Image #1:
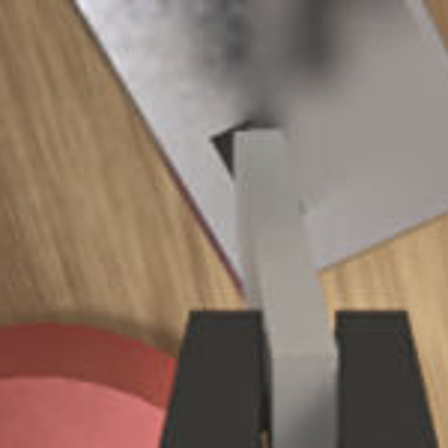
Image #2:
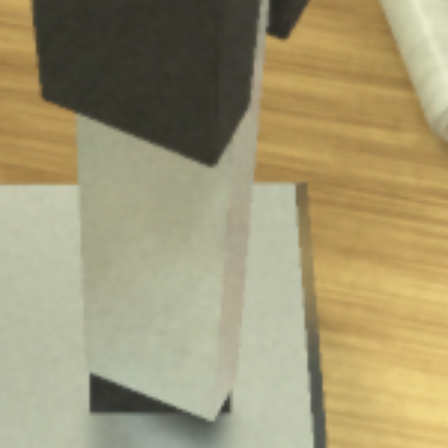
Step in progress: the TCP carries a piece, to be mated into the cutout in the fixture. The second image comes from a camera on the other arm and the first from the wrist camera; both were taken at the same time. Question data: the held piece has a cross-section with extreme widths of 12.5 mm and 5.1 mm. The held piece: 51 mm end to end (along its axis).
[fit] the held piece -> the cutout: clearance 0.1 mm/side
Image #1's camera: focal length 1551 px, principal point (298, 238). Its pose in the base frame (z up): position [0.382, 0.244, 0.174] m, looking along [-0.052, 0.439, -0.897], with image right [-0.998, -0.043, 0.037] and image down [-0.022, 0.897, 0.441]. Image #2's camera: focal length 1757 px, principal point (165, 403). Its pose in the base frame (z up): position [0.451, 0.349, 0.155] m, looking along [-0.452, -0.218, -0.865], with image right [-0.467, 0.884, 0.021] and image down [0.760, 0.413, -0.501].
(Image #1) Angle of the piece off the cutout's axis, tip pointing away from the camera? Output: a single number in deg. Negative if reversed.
2
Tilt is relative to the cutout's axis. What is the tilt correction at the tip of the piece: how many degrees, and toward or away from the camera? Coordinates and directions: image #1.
2° toward the camera
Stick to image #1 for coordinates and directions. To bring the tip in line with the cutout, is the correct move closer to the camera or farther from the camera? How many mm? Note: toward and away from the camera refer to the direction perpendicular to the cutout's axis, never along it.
0 mm
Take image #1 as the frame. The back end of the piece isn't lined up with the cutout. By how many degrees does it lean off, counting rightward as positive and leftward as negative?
+3°
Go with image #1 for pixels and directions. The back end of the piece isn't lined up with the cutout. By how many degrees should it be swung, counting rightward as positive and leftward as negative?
-3°
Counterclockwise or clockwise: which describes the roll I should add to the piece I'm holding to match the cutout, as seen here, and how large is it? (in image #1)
Counterclockwise, 27°.
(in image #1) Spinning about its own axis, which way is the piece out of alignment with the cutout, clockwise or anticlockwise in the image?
It's out clockwise.
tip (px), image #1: (258, 184)
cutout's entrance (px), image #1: (257, 175)
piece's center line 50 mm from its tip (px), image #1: (304, 420)
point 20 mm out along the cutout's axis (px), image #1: (260, 257)
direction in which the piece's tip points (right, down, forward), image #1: [-0.10, -0.41, 0.91]
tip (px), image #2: (161, 374)
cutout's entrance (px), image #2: (160, 388)
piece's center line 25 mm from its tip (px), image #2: (165, 190)
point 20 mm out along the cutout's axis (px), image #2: (164, 261)
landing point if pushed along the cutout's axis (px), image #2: (160, 387)
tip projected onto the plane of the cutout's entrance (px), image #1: (257, 176)
